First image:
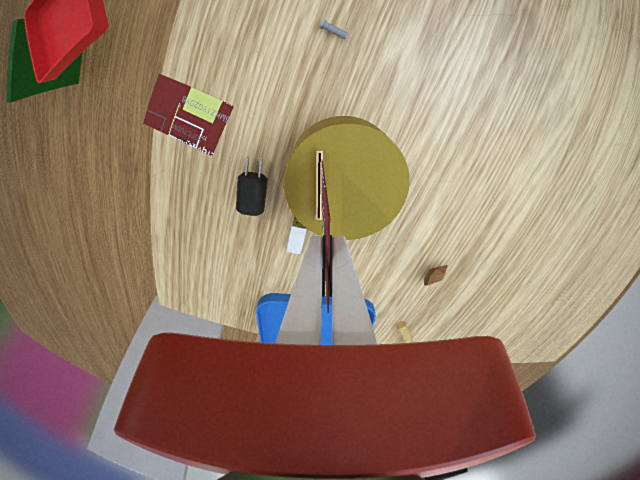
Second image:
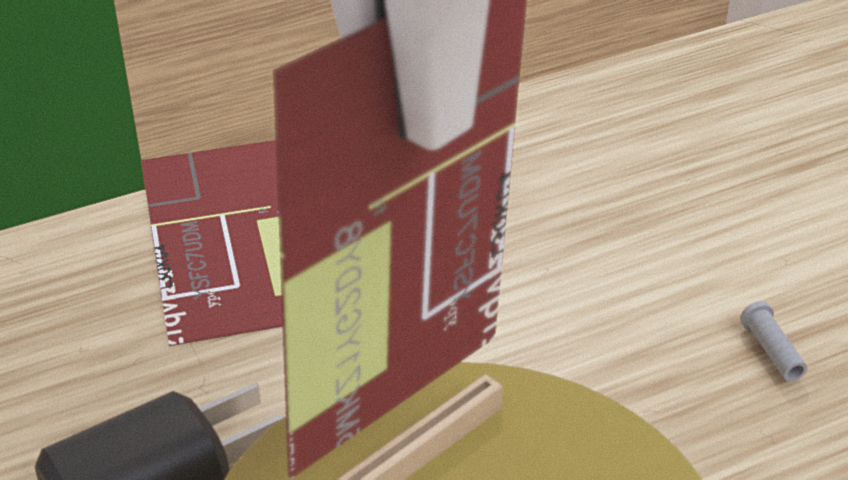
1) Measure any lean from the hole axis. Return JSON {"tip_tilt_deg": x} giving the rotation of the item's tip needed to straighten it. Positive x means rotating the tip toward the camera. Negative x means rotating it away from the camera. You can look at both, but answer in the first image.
{"tip_tilt_deg": 2}

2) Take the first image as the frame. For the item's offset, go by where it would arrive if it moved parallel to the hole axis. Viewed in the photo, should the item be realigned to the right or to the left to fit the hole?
Left

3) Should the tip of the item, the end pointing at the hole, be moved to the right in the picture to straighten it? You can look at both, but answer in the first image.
Yes

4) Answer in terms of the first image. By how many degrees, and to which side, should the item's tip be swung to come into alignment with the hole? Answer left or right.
2 degrees, right
